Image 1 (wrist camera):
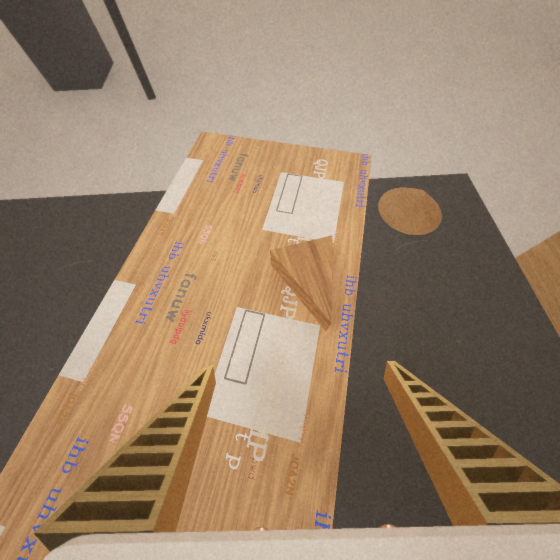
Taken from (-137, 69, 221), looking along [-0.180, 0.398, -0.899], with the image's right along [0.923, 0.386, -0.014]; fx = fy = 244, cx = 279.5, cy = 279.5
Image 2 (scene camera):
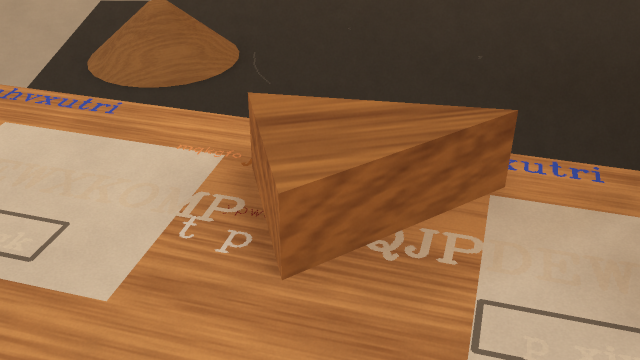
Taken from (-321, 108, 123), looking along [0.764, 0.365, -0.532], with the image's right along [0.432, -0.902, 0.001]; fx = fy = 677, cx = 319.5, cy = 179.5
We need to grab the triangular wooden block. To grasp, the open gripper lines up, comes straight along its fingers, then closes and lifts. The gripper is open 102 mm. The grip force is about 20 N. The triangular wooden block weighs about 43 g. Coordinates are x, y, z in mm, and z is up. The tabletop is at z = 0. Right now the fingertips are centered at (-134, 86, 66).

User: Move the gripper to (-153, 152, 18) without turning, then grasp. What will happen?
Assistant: It's held firmly, and lifts cleanly.

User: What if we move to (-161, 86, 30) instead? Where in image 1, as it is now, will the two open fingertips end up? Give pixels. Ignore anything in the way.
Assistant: (194, 363) and (330, 360)

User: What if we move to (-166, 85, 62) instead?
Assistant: (171, 354) and (332, 351)
